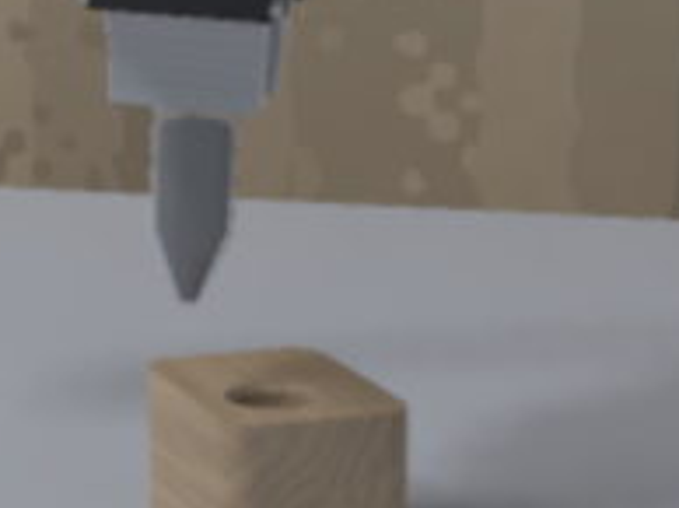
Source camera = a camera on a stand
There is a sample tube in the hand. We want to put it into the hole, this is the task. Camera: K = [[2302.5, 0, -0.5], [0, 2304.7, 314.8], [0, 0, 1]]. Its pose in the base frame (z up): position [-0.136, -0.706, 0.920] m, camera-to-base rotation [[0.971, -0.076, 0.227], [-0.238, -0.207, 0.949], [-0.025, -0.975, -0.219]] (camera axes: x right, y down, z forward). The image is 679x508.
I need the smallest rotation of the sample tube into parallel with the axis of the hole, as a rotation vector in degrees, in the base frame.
[-10, 0, 0]

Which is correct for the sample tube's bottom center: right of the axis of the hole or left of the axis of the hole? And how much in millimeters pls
Left, 14.7 mm

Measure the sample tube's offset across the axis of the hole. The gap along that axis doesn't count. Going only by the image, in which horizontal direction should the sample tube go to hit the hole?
Rightward

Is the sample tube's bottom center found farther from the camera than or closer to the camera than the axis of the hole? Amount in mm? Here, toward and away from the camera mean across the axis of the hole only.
Hard to tell from this view: somewhere between 7.0 mm closer and 4.0 mm farther. A closer look or another angle would help.

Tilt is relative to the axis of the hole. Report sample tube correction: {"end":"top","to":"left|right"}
{"end":"top","to":"left"}

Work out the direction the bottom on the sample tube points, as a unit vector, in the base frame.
[0.00, 0.18, -0.98]

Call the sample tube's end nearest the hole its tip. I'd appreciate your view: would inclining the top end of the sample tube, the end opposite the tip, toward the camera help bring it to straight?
No

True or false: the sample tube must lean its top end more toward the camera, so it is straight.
False

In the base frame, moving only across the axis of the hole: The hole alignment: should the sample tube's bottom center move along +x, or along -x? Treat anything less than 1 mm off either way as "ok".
+x

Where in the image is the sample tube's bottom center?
(187, 303)

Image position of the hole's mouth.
(273, 395)

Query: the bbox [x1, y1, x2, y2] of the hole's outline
[230, 384, 317, 407]

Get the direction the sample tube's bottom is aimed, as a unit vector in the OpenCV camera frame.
[-0.01, 0.92, 0.38]

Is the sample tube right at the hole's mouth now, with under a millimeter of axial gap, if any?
No

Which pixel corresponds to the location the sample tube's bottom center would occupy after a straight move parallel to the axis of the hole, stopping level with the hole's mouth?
(188, 394)

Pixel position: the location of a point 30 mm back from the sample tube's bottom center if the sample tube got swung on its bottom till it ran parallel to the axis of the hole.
(186, 129)

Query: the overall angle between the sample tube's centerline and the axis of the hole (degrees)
10 degrees
